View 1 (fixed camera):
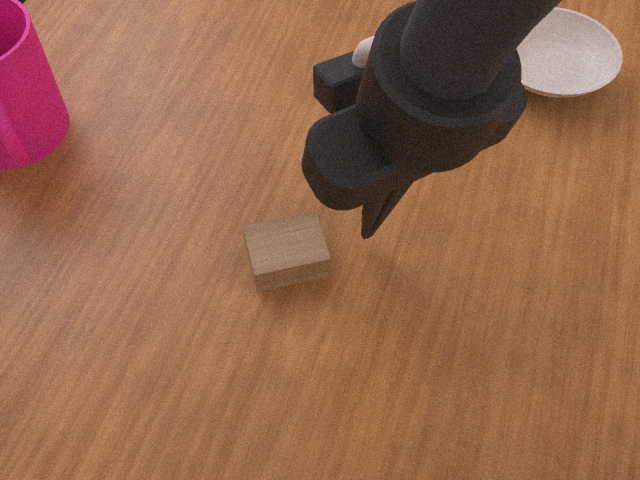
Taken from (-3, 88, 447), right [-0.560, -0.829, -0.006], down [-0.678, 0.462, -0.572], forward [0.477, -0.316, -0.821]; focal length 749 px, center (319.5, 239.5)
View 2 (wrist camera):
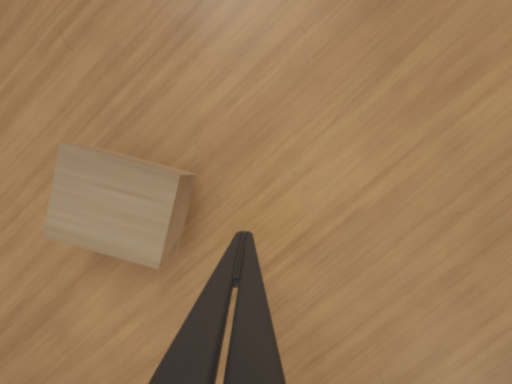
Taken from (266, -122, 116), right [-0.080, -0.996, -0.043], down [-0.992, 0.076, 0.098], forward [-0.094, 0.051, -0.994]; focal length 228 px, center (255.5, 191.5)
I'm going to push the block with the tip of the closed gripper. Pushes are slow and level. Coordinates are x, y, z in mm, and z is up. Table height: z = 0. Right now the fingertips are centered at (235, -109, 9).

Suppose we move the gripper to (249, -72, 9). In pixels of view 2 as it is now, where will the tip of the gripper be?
(166, 213)

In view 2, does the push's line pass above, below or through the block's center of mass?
Through it

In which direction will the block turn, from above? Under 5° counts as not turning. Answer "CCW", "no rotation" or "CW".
no rotation
